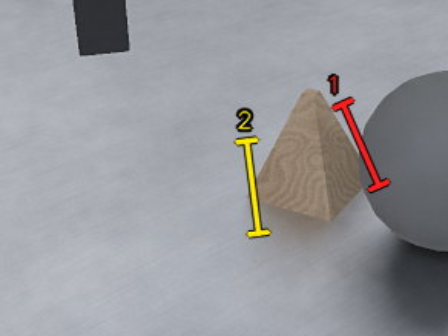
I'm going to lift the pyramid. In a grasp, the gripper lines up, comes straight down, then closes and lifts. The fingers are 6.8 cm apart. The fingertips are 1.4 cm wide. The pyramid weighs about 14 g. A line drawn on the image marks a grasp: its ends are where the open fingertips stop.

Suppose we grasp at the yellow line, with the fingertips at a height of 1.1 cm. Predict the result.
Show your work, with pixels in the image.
Open fingertips: [246, 141] and [258, 233]
Way in: clear.
The fingers overlap it by 0.6 cm from their tips.
They only catch its edge, so the first finger pushes it aside.
Answer: A finger catches its edge, and pushes it aside.
